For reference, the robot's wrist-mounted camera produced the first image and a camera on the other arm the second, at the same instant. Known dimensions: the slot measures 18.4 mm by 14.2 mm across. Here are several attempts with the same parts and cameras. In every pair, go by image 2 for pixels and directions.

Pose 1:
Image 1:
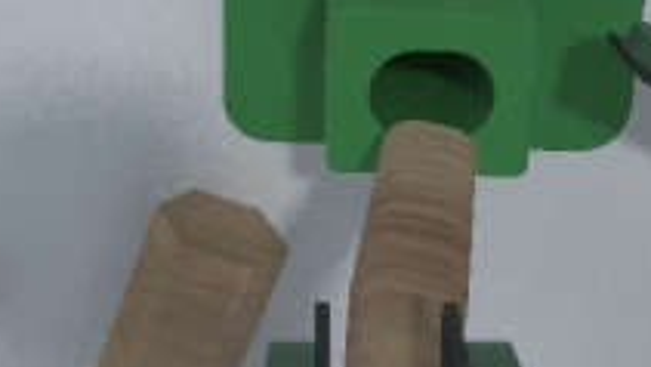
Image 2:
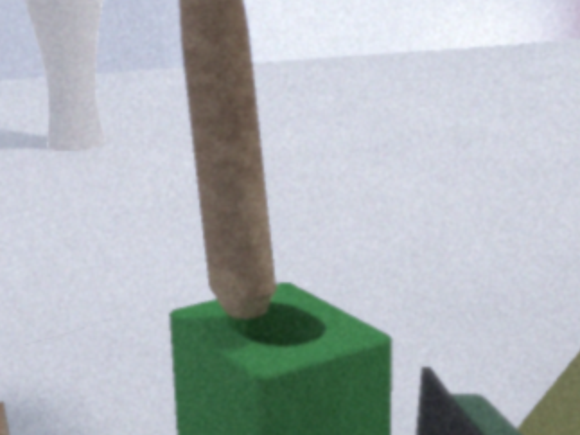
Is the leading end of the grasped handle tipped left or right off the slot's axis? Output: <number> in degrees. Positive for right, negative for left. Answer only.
4
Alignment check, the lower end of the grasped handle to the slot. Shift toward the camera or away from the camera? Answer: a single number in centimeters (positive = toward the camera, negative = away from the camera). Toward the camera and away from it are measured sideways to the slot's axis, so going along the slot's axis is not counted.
-0.29
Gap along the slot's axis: 0.35 cm

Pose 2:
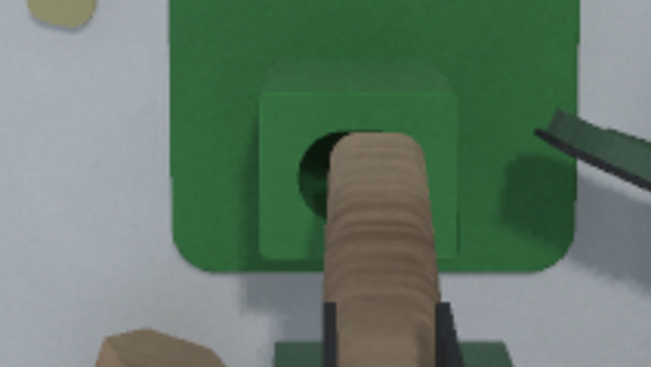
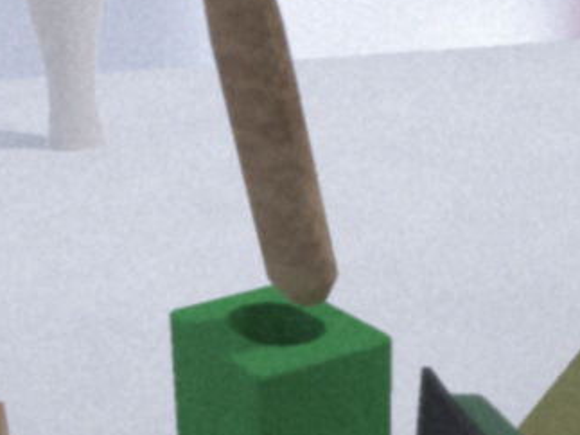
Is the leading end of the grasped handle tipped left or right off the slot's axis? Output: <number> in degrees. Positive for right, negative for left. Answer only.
10
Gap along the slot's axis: 0.45 cm

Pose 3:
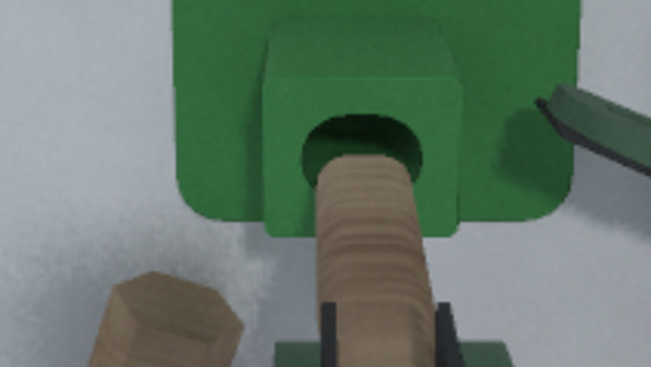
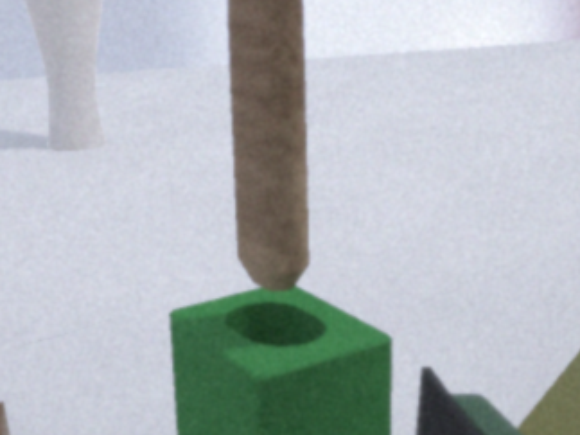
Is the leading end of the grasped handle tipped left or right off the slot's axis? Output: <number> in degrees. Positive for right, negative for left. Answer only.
0
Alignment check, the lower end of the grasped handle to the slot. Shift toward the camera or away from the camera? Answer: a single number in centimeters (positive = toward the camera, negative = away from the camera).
0.00
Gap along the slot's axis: 0.72 cm

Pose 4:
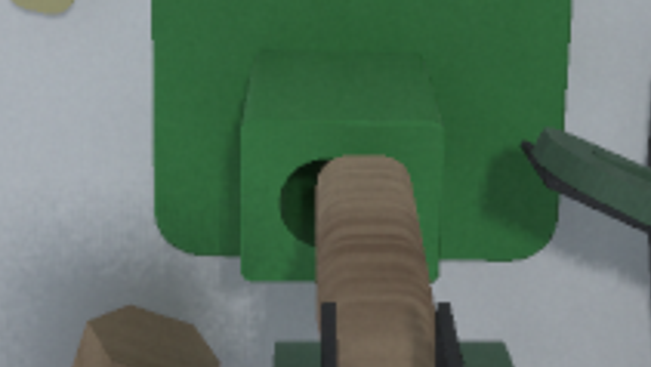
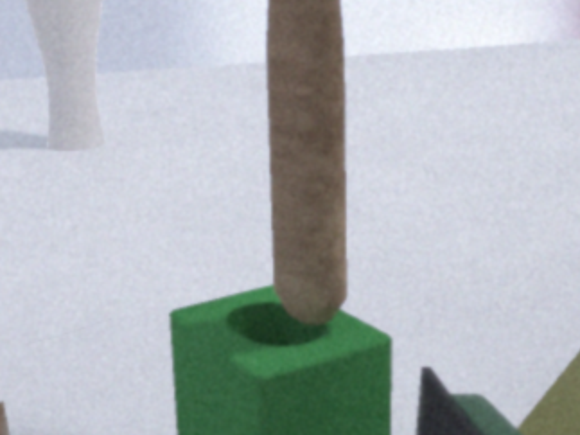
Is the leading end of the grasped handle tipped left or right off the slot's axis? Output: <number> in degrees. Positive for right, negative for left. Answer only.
0
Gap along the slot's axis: 0.14 cm

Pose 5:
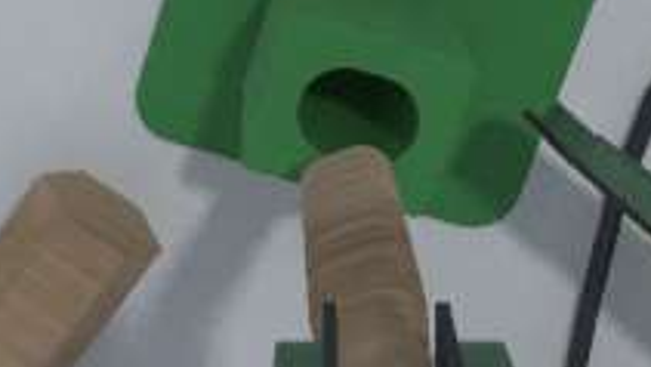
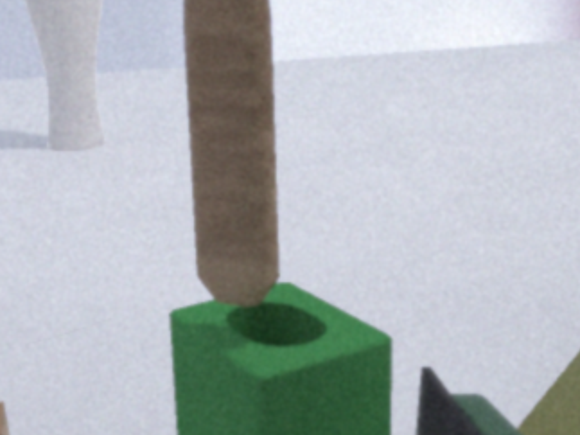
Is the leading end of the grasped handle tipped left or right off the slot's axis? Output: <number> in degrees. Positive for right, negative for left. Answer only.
0
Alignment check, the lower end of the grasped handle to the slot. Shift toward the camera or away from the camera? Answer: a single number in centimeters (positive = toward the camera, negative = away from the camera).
-0.32
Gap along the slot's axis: 0.59 cm
